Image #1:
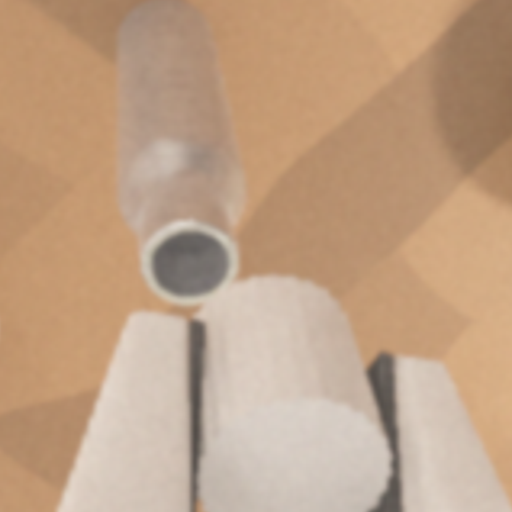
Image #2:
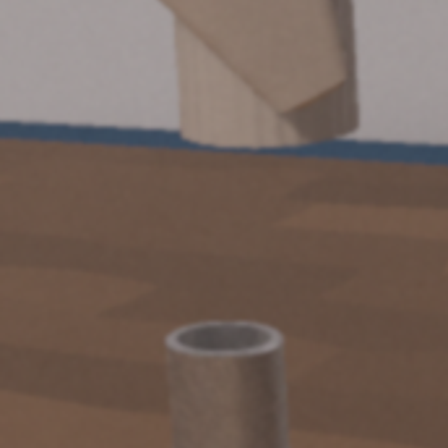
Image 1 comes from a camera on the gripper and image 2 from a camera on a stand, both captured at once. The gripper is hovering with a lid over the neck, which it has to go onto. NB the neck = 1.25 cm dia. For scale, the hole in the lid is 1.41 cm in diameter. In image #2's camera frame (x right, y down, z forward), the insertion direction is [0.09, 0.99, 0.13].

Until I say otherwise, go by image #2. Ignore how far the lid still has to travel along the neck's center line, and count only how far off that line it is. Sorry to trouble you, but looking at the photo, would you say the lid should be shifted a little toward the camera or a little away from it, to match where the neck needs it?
away

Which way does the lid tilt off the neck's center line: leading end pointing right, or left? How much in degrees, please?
0°

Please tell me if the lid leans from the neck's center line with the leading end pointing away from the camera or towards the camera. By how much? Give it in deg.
0°

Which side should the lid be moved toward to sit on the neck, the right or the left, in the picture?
left
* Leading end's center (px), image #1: (268, 346)
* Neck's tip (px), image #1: (190, 264)
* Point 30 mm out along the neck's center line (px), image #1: (207, 415)
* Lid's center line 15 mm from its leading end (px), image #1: (286, 437)
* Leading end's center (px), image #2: (269, 129)
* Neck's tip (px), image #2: (223, 337)
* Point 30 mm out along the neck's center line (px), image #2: (206, 65)
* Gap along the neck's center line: 24 mm
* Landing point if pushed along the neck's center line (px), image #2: (282, 351)
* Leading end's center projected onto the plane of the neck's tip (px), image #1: (245, 235)
